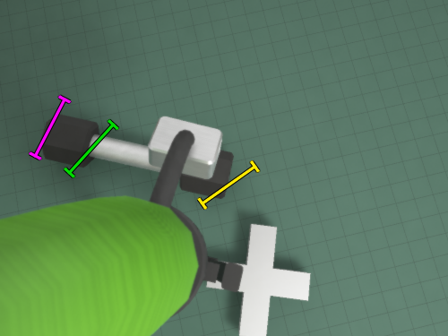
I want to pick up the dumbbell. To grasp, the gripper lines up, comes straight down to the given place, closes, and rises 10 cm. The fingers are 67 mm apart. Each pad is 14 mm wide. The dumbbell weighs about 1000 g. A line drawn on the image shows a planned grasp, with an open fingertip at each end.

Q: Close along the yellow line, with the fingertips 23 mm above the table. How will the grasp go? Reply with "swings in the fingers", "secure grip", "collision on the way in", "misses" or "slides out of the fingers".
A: slides out of the fingers
